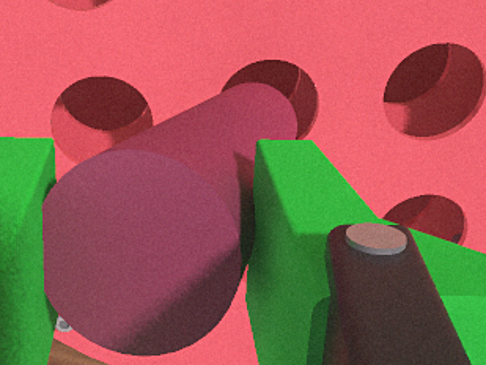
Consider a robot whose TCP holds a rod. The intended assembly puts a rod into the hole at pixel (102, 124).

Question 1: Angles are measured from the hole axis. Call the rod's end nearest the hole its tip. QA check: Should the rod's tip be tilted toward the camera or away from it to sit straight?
The tip should be tilted 18° toward the camera.
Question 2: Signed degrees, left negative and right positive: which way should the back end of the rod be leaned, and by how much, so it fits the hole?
+13°
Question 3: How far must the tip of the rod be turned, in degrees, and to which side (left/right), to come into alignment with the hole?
13 degrees, left
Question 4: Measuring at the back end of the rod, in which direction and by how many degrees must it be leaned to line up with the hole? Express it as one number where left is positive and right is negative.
-13°
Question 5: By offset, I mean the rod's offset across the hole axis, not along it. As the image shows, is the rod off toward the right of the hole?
Yes
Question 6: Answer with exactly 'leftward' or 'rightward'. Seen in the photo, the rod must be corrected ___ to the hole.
leftward
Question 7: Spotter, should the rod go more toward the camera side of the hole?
No
